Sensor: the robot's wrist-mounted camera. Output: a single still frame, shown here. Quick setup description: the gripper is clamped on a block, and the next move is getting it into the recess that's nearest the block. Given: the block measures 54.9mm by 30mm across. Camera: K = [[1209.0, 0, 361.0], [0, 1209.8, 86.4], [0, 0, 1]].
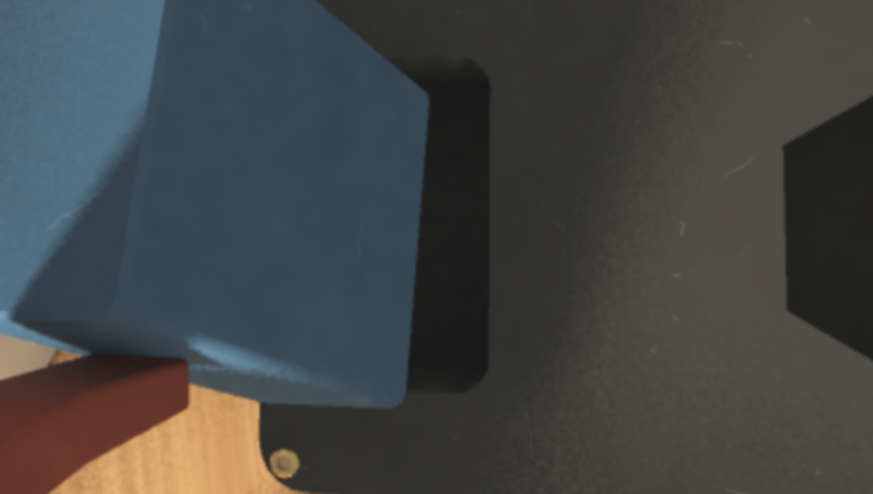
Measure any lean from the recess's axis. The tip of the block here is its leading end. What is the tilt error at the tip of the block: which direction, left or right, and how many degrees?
Right, 16°
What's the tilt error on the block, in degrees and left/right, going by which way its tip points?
16° right
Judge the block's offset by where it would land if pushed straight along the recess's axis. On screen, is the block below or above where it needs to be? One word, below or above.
below
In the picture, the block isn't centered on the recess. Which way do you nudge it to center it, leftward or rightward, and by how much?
Rightward, 5.5 mm
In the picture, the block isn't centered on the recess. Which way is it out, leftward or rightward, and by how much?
Leftward, 5.5 mm
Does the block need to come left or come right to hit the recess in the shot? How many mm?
Right, 5.5 mm
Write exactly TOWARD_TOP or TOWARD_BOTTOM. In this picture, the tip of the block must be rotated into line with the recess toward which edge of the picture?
TOWARD_TOP
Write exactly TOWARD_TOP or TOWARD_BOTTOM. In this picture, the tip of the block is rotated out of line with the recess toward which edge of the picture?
TOWARD_BOTTOM
